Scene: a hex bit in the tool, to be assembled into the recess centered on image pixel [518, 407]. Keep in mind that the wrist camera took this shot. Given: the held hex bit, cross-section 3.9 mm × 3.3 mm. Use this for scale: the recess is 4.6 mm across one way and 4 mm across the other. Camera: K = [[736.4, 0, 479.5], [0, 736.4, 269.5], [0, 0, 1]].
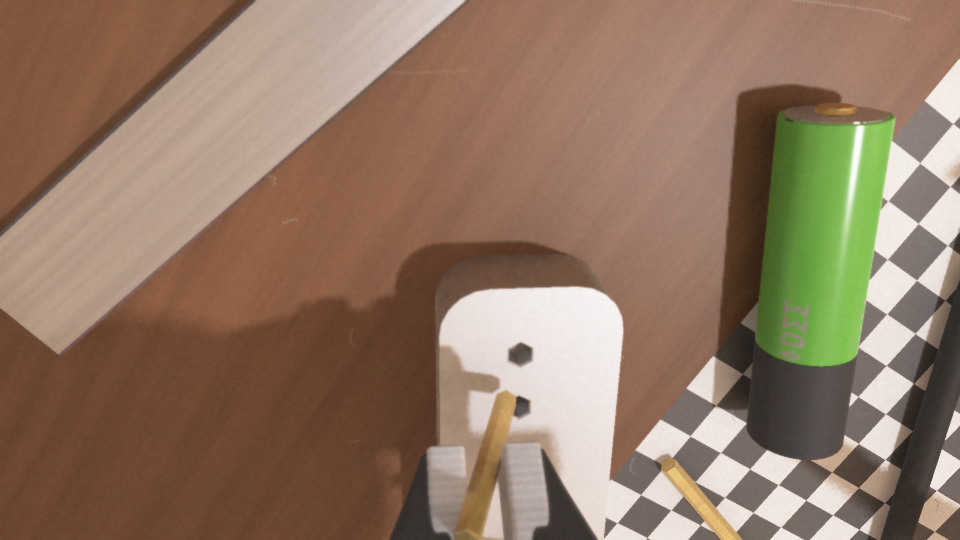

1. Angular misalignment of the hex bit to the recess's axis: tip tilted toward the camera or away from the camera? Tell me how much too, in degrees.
away, 4°
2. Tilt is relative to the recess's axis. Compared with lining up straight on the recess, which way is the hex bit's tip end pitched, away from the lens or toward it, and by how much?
Away from the lens, 4°
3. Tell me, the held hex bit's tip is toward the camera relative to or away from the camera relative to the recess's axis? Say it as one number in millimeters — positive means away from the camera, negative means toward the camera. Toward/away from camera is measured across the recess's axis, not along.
-5.0
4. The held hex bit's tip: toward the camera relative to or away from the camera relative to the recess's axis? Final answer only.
toward
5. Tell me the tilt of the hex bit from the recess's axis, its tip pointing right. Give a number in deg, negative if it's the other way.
15
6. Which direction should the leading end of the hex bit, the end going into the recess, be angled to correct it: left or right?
left
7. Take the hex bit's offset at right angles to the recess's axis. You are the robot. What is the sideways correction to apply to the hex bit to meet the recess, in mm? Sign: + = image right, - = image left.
+1.7 mm
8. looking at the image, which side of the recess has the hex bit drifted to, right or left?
left
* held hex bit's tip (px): [506, 399]
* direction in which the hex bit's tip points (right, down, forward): [0.18, -0.36, 0.92]
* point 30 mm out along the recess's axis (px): [549, 521]
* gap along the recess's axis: 4.1 mm
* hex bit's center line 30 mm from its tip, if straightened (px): [535, 517]
